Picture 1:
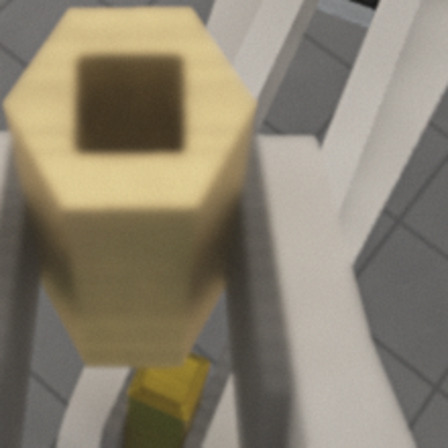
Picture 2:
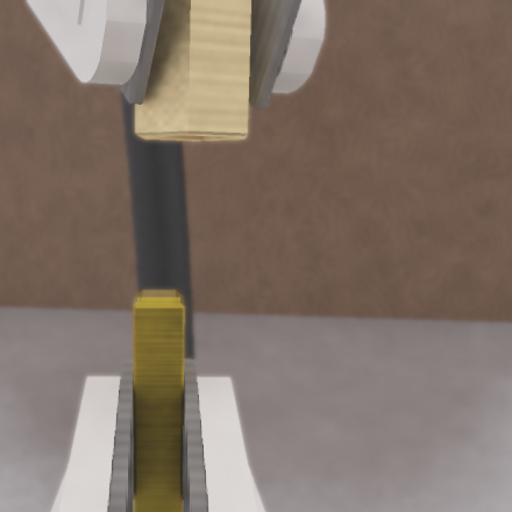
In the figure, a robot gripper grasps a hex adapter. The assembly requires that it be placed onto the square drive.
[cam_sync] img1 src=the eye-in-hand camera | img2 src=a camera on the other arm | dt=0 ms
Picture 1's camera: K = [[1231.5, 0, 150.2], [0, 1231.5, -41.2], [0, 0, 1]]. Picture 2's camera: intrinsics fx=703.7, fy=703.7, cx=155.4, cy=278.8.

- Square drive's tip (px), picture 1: x=170, y=373
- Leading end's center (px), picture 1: x=134, y=288
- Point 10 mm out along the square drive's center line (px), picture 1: x=175, y=337
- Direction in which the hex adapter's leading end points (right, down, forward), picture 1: [0.00, 0.54, 0.84]
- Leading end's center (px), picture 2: x=192, y=137
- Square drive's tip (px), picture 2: x=158, y=293
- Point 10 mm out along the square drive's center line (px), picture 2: x=159, y=214
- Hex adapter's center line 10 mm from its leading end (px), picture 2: x=194, y=52
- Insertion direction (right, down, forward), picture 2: [0.00, 0.98, 0.21]
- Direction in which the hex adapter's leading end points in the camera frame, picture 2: [-0.01, 0.99, 0.14]
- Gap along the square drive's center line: 1.92 cm
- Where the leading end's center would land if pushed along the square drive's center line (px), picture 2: x=190, y=292
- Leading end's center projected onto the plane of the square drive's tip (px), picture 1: x=128, y=363
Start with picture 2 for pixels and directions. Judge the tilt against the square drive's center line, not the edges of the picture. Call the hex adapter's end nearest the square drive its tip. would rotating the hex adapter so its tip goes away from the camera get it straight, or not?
yes
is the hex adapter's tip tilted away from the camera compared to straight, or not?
no
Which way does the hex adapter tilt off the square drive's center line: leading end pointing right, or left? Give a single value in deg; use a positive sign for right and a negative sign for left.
0
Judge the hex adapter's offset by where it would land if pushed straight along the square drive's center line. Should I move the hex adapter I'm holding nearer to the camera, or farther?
I should move it nearer.
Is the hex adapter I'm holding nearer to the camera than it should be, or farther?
It's farther than it should be.
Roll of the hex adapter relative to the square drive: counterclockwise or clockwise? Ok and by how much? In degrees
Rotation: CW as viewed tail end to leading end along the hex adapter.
Counterclockwise, 24°
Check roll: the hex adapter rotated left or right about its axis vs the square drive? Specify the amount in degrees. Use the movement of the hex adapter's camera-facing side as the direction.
Right, 24°
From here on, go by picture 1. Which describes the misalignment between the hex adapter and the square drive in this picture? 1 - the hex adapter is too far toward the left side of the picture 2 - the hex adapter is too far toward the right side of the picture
1
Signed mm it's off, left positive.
4.1 mm
